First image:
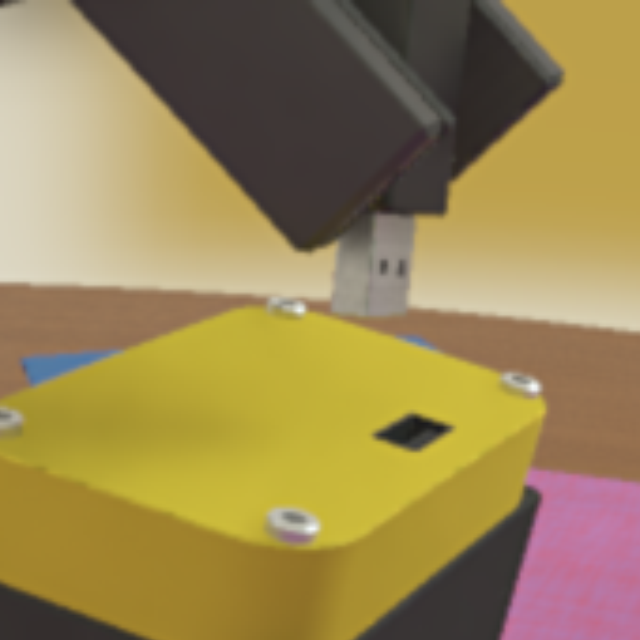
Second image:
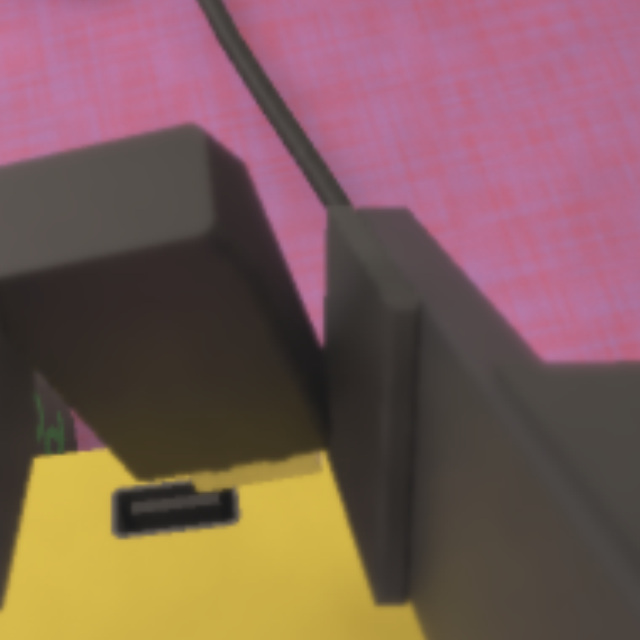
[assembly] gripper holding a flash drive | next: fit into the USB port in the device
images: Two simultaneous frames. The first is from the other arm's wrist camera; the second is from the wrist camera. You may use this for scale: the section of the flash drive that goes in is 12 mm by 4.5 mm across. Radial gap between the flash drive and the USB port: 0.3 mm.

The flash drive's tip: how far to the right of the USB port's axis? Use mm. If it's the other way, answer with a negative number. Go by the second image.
9

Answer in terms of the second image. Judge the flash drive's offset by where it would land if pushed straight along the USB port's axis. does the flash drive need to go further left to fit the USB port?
yes

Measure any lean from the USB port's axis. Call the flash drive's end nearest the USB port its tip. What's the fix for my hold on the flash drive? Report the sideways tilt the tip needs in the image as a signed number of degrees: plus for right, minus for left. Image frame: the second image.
-10°

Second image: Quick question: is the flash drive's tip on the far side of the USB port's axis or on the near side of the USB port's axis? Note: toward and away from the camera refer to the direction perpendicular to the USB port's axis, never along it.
near side

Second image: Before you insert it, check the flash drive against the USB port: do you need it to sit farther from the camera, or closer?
Farther

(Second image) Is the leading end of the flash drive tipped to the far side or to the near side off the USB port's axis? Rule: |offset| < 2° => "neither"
far side

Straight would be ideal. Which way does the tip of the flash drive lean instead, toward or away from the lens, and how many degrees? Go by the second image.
Away from the lens, 11°
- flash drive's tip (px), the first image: x=369, y=315
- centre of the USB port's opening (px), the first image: x=413, y=431
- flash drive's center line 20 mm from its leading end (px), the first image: x=386, y=142
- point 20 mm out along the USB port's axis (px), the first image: x=454, y=276
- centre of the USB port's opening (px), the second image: x=174, y=506
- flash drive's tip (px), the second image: x=258, y=461
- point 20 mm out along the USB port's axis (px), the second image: x=146, y=397
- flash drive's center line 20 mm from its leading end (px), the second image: x=206, y=379
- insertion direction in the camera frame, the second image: [0.14, 0.65, 0.74]
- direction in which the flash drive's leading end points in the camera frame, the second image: [0.27, 0.46, 0.85]
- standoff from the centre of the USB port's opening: 15 mm
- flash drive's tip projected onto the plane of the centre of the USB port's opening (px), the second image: x=271, y=540
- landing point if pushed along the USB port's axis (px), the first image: x=340, y=436

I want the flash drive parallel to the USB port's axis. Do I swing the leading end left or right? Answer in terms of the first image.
left

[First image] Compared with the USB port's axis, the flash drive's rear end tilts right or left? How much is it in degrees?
8° left

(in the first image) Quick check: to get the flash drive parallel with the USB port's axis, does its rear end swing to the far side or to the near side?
near side

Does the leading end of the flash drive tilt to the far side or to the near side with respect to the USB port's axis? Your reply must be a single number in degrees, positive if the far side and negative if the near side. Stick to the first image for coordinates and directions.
-12
